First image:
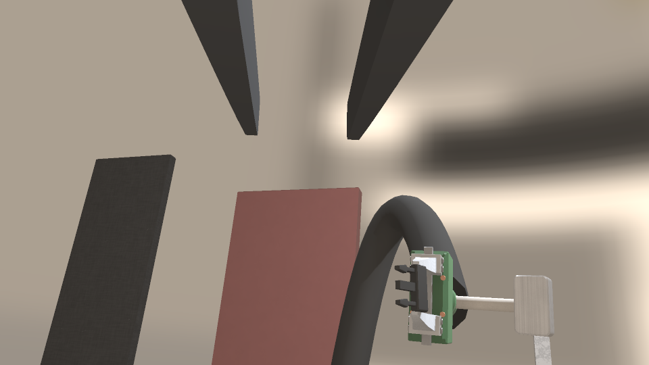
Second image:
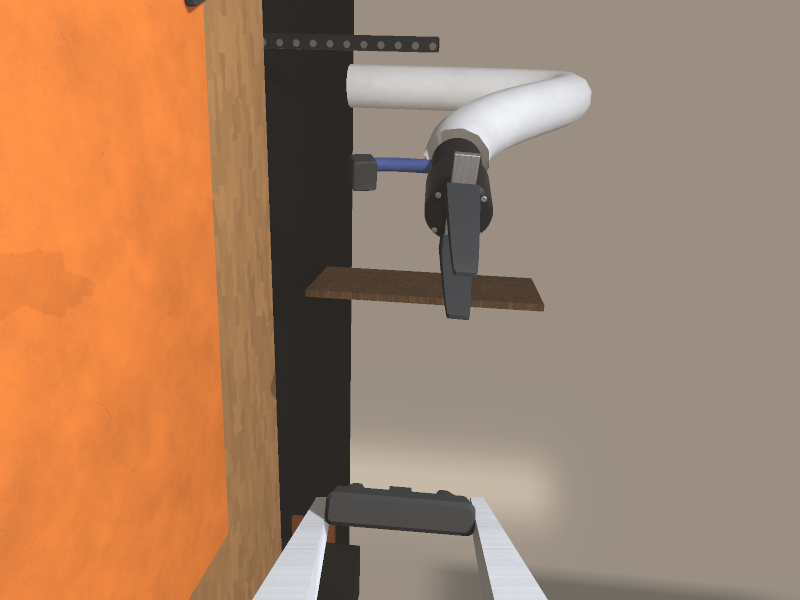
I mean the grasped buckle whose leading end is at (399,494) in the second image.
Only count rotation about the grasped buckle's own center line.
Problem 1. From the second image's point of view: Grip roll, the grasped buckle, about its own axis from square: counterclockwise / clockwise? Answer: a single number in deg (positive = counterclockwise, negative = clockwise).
-5
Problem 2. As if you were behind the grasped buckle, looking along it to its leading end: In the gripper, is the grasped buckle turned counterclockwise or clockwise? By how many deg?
5° clockwise
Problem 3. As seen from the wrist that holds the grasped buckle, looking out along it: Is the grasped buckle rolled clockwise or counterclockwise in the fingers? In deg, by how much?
5° clockwise
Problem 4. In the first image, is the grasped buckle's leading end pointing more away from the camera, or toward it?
toward
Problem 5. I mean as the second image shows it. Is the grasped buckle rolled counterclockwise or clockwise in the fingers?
clockwise
